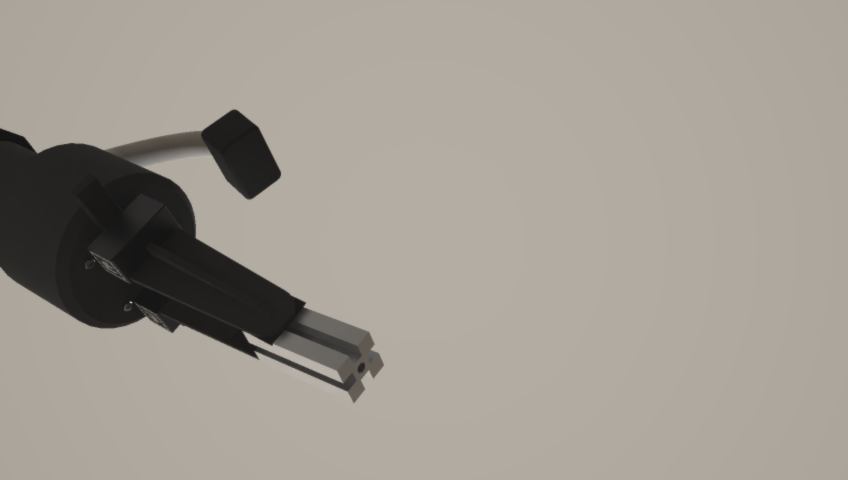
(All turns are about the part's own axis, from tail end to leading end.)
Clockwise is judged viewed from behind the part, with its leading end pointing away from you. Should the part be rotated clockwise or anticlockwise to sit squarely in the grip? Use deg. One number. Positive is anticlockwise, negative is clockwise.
-7
